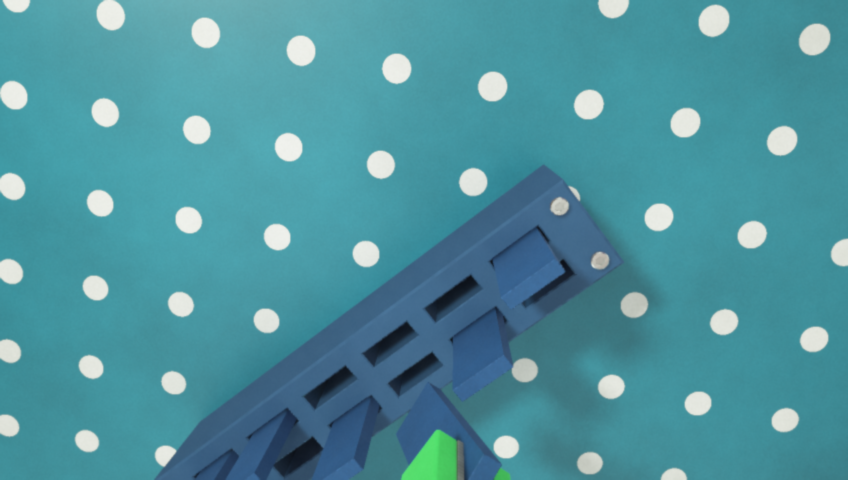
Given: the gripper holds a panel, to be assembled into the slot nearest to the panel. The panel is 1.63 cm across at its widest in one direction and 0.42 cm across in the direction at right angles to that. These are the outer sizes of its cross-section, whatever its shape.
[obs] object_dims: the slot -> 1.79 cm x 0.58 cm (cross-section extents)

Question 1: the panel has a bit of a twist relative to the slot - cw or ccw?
ccw
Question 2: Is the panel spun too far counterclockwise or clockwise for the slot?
Counterclockwise
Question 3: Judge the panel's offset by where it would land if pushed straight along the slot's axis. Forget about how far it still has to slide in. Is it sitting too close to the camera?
Yes
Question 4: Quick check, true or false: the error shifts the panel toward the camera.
True
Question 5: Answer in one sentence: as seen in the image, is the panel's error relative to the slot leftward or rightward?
Its error is rightward.
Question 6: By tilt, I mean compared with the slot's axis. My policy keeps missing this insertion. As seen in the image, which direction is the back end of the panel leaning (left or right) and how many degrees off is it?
Right, 12 degrees
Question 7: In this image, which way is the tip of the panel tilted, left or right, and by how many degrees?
Left, 12 degrees
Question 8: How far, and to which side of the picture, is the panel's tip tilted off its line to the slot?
12° to the left
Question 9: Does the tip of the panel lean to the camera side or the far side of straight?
It leans to the far side, by 14°.
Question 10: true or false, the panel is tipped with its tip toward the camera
false
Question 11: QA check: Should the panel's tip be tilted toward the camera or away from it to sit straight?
The tip should be tilted 14° toward the camera.
